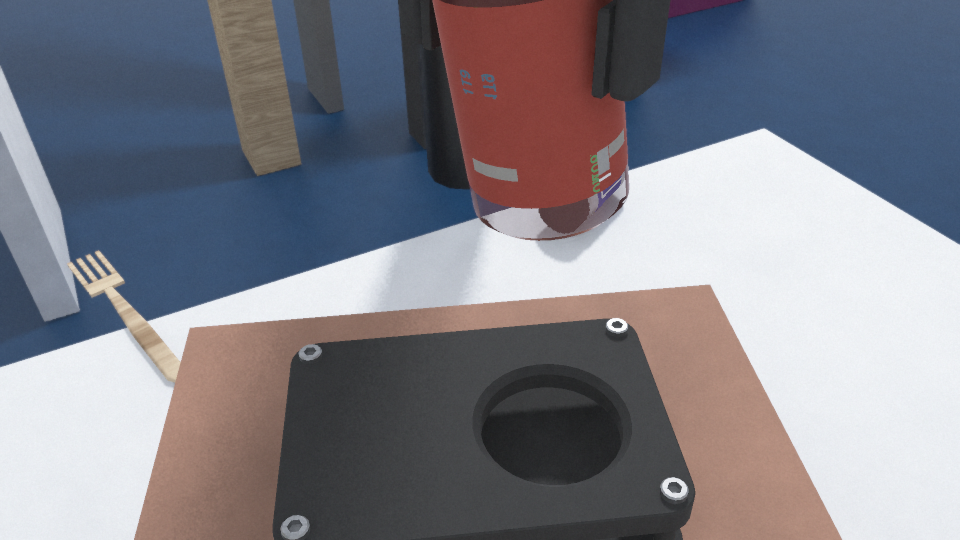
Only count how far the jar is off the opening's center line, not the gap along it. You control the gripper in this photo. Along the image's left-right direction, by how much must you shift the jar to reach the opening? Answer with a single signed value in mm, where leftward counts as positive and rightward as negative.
-2.5 mm
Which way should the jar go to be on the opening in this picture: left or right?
right
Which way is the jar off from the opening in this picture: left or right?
left
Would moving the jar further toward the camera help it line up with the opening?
Yes
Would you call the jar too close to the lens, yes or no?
No
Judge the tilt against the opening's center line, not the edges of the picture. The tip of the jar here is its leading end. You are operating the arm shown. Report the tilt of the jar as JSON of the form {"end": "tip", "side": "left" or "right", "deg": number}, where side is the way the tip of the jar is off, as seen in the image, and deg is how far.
{"end": "tip", "side": "right", "deg": 8}
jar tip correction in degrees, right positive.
-8
